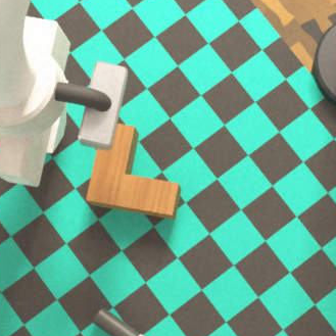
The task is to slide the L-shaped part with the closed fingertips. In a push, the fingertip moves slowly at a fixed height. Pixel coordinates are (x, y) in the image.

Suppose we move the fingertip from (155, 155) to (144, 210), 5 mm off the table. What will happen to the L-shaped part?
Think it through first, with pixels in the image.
In the image, it goes mostly down.
The center of mass is at (128, 178).
The push's line passes right of the center of mass.
Pushing down, right of the center of mass, turns it clockwise.
Answer: It slides, and turns clockwise by about 25° (seen from above).
